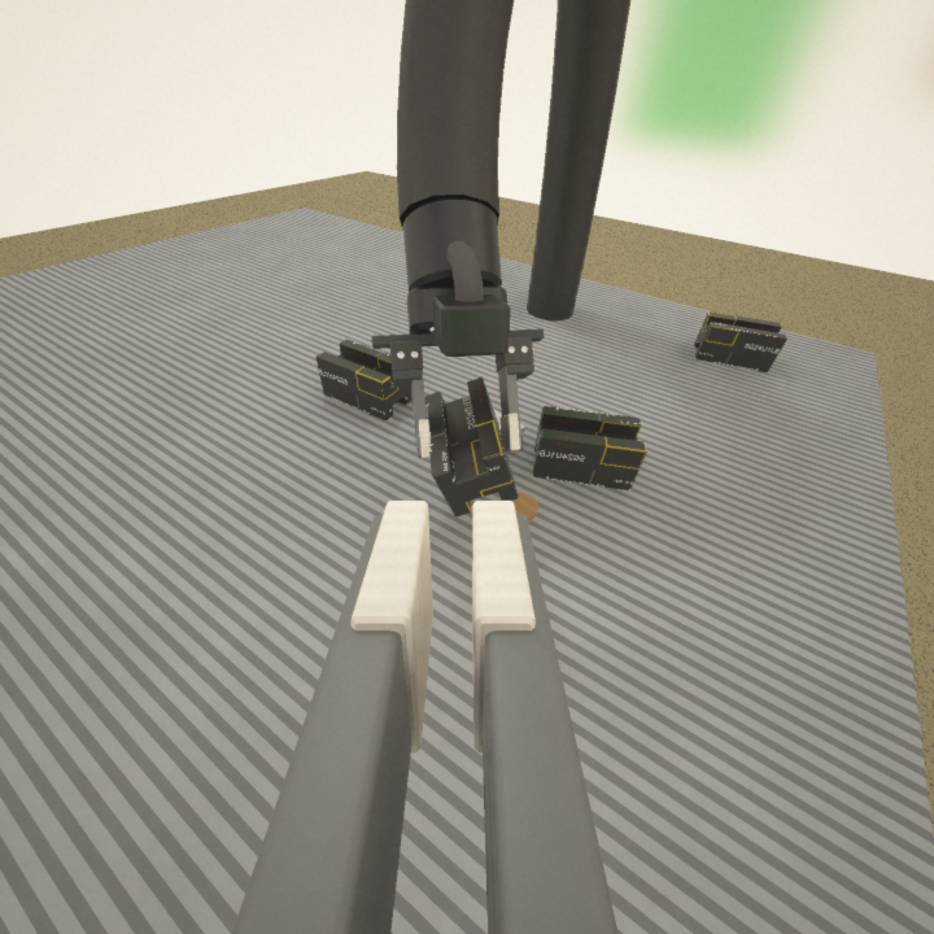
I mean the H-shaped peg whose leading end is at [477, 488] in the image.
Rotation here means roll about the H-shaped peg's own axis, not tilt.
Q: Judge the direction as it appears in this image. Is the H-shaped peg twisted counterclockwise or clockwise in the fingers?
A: Counterclockwise
